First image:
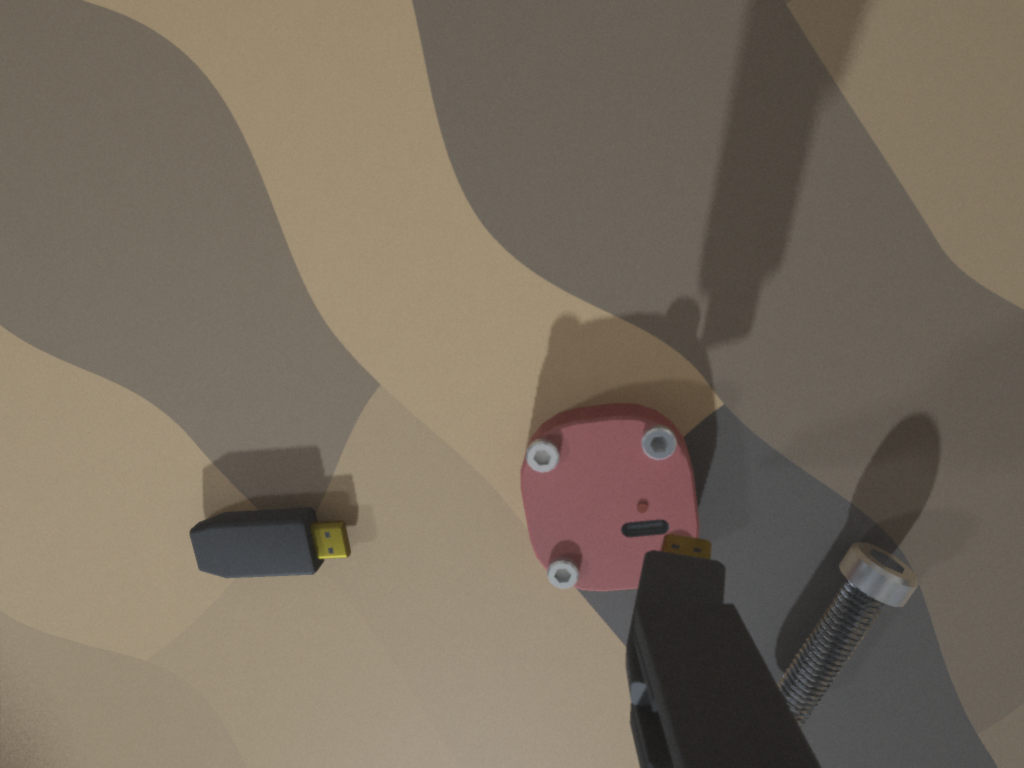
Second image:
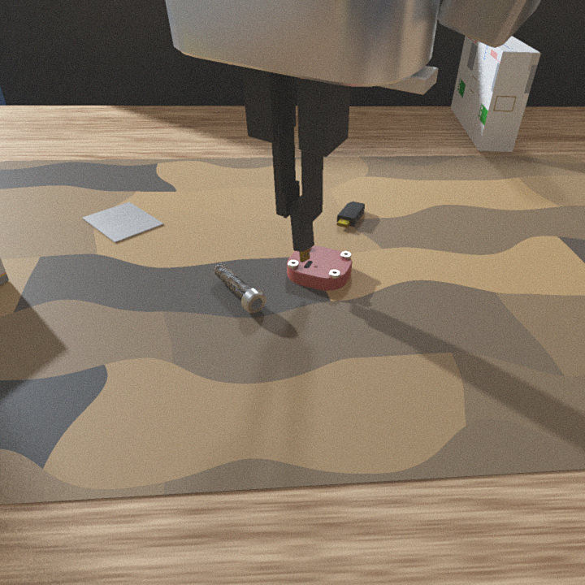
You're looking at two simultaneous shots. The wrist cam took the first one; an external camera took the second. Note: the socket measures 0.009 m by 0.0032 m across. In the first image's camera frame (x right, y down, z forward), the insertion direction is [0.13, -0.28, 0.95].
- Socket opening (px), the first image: (645, 528)
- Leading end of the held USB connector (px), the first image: (687, 541)
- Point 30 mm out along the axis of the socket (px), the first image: (654, 624)
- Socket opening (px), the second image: (308, 264)
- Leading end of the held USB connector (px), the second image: (305, 260)
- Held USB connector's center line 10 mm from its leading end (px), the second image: (303, 242)
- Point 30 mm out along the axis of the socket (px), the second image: (310, 217)
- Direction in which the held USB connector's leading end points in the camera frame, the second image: [0.09, 0.93, 0.35]
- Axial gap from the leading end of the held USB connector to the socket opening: 7.0 mm
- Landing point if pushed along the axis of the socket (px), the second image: (304, 271)
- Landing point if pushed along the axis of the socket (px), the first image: (683, 522)
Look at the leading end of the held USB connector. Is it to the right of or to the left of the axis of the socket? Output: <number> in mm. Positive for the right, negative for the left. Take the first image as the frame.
7.2
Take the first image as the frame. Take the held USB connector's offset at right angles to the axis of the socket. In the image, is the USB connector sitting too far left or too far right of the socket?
Right
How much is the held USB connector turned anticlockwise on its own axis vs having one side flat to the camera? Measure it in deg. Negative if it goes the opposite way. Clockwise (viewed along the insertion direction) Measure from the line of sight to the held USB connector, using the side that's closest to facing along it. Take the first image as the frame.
1.6
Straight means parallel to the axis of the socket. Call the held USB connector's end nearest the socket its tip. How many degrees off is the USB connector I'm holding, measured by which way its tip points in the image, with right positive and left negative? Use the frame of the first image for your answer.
12.0°
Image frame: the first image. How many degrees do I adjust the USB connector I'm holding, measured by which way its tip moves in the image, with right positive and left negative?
-12.0°
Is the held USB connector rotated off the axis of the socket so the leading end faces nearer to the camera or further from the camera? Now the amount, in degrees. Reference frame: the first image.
11.5 degrees nearer
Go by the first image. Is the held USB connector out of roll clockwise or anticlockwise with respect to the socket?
Clockwise
